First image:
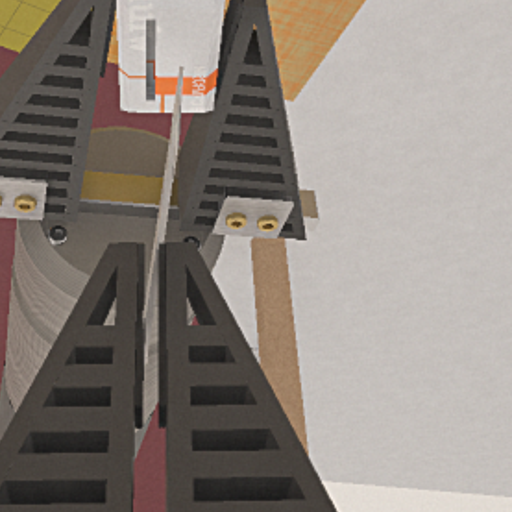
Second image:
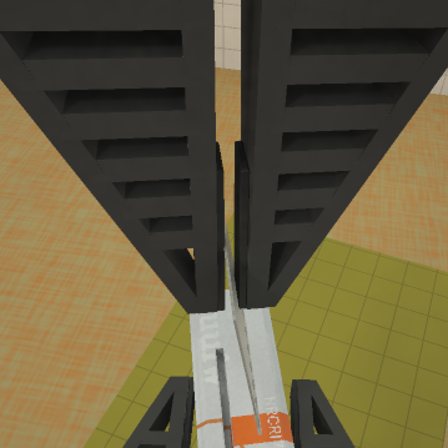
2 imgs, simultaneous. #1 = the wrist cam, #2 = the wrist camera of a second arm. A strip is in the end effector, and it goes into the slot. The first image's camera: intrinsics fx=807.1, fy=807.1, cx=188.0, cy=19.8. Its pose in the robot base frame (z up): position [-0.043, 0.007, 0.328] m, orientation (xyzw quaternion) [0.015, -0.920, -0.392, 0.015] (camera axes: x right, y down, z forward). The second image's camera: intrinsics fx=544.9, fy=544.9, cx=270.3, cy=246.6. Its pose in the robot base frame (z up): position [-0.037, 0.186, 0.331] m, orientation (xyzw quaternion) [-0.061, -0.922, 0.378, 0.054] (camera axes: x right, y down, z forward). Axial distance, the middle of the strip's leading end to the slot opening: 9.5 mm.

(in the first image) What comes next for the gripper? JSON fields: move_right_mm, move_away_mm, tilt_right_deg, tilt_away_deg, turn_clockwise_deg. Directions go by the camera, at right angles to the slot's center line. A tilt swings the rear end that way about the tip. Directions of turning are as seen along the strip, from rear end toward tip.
{"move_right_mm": -5.5, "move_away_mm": 0.1, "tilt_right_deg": 8, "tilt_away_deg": -3, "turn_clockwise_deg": 0}
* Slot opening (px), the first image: (150, 63)
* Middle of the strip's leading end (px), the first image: (179, 103)
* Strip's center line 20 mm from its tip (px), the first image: (165, 201)
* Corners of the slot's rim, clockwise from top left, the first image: (146, 20), (156, 20), (154, 102), (146, 102)
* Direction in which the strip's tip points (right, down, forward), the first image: [0.12, -0.79, 0.61]
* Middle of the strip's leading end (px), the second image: (251, 374)
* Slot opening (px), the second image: (224, 399)
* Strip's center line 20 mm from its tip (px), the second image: (242, 327)
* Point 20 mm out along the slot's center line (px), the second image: (225, 351)
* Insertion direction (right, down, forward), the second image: [-0.07, 0.67, 0.74]
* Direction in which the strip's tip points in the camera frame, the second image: [0.06, 0.61, 0.79]
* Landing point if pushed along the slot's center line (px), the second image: (250, 396)
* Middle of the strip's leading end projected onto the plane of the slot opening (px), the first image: (179, 63)
